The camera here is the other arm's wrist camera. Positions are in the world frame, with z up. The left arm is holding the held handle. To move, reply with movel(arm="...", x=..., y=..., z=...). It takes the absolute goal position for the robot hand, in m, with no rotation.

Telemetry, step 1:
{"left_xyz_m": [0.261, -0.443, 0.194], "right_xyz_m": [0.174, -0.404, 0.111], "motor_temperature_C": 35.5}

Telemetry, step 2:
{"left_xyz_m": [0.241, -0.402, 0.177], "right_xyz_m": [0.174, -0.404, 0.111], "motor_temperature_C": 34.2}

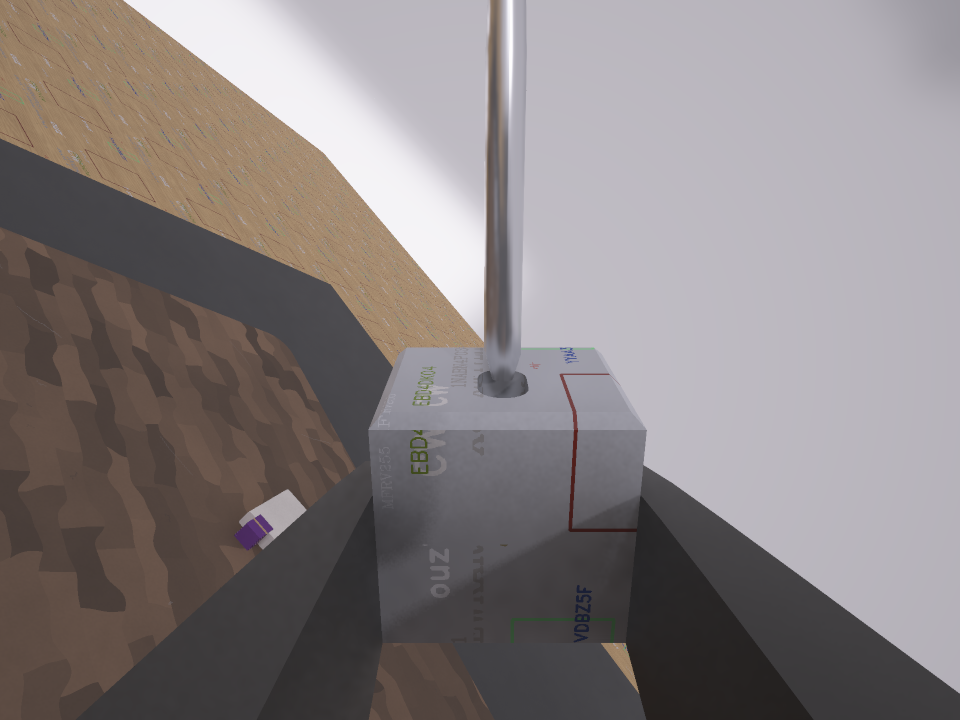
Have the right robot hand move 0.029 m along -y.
movel(arm="right", x=0.174, y=-0.433, z=0.111)
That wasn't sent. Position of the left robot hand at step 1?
[0.261, -0.443, 0.194]
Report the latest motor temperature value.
34.2 C
